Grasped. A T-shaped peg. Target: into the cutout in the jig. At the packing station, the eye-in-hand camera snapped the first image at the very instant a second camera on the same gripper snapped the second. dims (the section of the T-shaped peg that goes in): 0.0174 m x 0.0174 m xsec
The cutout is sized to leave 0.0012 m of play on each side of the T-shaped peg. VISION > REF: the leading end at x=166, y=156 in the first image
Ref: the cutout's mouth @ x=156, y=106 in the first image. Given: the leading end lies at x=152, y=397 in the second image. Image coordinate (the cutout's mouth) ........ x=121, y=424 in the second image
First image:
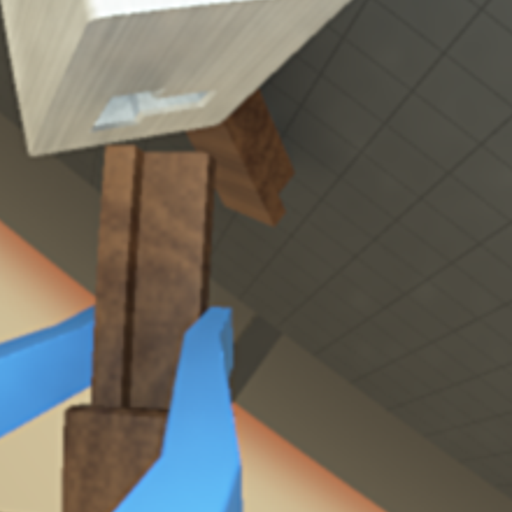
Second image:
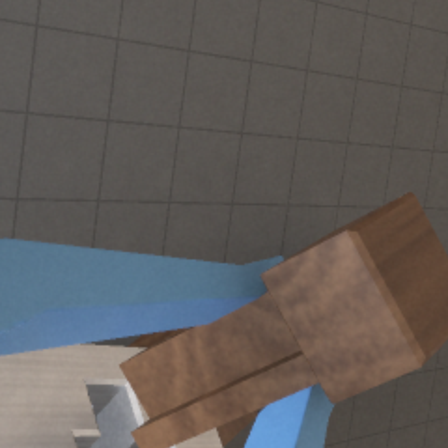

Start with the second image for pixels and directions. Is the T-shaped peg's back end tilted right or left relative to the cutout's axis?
Right

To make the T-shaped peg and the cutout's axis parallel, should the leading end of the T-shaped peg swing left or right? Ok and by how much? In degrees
15.5° right

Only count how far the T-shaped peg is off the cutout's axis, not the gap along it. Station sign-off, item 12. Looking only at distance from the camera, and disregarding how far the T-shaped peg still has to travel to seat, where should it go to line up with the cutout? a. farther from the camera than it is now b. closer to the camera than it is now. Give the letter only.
b

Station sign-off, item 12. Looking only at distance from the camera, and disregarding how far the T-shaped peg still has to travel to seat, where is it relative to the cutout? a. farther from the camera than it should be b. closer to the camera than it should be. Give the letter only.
a

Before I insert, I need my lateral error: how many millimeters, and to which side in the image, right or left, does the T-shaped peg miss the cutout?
0.7 mm, right

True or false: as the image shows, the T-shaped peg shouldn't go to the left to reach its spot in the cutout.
False

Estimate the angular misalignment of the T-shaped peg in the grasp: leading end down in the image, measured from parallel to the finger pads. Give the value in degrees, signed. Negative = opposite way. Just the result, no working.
0.0

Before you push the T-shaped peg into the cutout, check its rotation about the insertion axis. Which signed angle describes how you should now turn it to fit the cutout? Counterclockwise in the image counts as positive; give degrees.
-30.1°

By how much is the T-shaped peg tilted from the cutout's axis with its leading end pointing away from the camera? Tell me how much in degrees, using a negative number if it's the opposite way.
+6.7

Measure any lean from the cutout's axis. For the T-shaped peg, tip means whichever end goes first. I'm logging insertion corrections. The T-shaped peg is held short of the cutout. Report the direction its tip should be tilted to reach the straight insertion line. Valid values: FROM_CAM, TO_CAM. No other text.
TO_CAM

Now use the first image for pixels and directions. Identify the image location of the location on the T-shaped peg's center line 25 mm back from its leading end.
x=157, y=294

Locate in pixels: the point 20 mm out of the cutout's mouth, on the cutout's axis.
x=181, y=212

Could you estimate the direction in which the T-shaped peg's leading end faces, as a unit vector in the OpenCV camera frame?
[0.03, -0.99, 0.15]

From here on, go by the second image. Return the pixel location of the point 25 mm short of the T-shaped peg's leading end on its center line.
x=245, y=353

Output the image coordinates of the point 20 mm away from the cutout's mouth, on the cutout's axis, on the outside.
x=179, y=364

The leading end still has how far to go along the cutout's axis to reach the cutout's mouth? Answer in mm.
9.1 mm

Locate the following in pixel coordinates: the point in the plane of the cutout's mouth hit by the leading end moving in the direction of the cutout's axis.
x=126, y=424

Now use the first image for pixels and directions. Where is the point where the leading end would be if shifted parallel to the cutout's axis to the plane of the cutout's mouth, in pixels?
x=155, y=108
